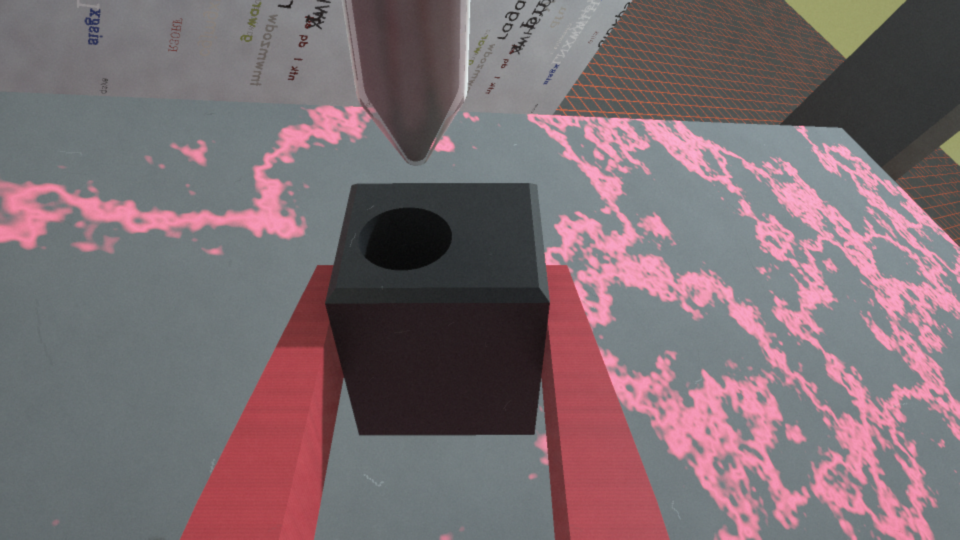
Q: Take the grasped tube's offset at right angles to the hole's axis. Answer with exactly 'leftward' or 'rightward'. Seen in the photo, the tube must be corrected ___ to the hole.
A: leftward
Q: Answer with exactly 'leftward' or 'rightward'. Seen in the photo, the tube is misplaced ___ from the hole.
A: rightward
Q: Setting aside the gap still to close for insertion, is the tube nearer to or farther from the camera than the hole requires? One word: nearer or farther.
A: farther
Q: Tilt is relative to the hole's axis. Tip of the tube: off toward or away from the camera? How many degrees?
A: Away, 12°
